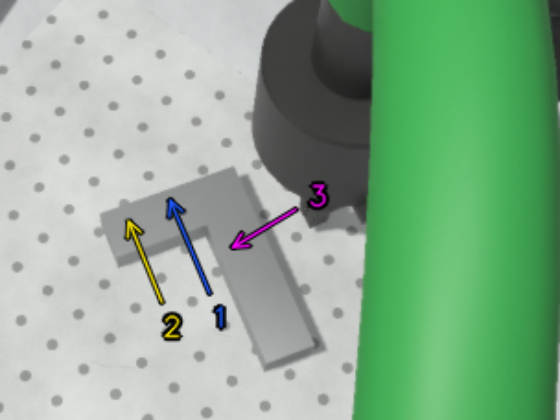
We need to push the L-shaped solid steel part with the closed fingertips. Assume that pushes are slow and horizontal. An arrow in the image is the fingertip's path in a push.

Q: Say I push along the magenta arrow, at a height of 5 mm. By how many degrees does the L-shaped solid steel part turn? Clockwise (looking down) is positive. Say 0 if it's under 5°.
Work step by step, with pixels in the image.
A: The push goes from (295, 209) to (233, 247).
In the image, it goes mostly left.
The center of mass is at (218, 253).
The push's line passes through the center of mass.
Pushing left, through the center of mass, slides it with almost no turn.
Answer: 0
